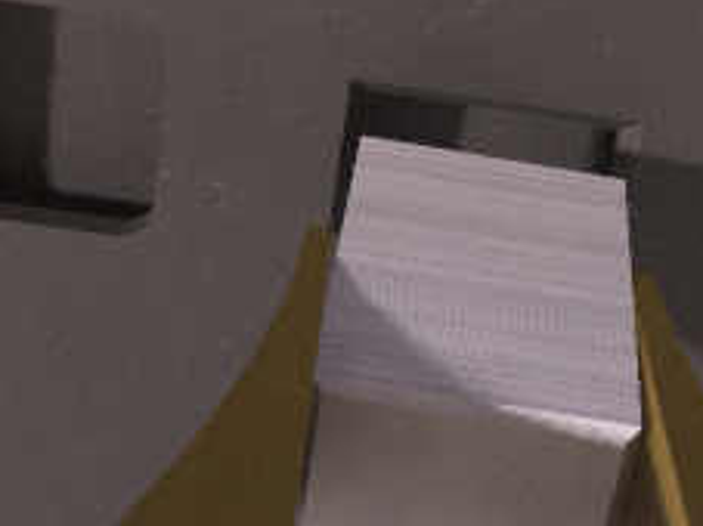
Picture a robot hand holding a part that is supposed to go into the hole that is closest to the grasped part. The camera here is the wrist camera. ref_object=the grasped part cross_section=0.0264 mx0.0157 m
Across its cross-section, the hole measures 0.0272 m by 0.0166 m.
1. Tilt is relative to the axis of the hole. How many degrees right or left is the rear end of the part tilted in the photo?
2° left.
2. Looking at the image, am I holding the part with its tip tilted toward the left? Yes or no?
No
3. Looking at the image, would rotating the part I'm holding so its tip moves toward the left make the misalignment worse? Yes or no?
No
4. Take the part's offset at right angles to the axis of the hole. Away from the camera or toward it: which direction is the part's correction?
Away from the camera.
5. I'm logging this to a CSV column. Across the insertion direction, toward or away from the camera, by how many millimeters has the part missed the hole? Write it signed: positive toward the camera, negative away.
2.4
